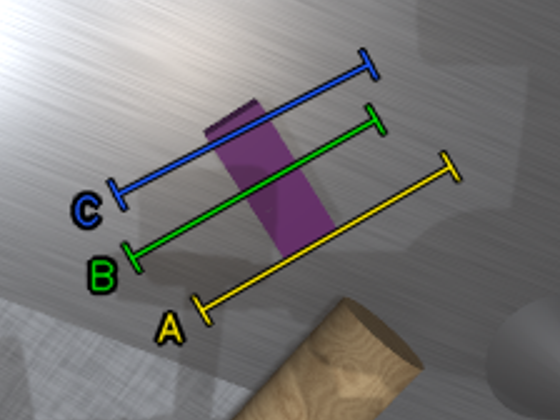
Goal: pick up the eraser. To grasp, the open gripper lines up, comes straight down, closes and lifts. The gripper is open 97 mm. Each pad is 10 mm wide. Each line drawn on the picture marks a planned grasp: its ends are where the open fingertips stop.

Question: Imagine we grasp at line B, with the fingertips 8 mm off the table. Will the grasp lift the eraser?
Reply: No
